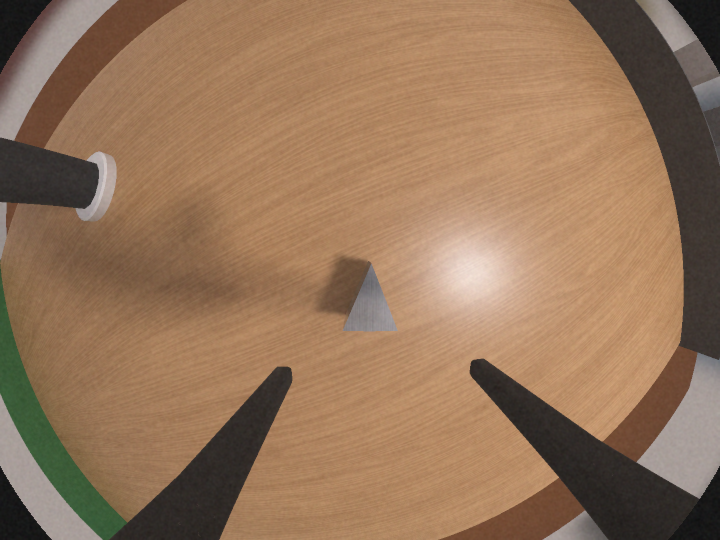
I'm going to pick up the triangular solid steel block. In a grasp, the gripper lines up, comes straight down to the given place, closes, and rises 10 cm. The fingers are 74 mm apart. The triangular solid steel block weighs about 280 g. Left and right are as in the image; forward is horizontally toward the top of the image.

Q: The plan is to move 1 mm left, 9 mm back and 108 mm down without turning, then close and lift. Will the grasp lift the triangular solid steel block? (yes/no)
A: no

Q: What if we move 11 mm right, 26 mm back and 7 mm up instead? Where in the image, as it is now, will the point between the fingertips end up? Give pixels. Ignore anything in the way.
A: (408, 432)

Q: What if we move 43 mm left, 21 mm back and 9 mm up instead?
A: (277, 424)

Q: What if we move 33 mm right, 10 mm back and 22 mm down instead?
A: (443, 369)

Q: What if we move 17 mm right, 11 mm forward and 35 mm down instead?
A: (410, 324)
